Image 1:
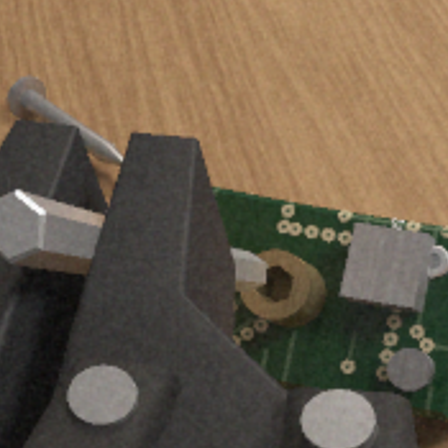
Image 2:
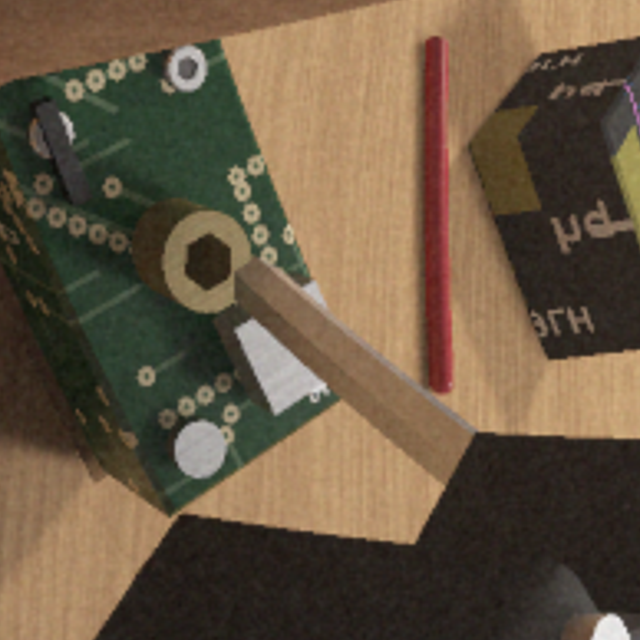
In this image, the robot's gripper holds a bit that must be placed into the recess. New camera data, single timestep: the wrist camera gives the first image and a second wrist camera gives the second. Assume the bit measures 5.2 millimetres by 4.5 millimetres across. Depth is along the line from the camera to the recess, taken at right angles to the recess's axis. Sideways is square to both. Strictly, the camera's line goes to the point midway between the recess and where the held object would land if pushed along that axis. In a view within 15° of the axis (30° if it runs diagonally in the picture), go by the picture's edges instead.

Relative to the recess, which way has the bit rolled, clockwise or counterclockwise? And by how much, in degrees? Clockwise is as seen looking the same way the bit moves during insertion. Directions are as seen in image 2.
Counterclockwise, 8 deg

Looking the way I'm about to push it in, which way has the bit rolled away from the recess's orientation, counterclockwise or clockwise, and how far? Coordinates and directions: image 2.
Counterclockwise, 8°.
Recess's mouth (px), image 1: (274, 284)
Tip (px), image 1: (249, 272)
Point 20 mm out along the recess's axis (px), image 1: (217, 253)
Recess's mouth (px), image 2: (208, 261)
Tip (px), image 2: (254, 282)
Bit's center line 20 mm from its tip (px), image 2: (365, 379)
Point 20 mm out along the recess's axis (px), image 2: (316, 305)
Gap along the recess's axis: 9 mm
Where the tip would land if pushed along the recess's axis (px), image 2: (207, 262)
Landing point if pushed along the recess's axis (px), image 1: (274, 285)
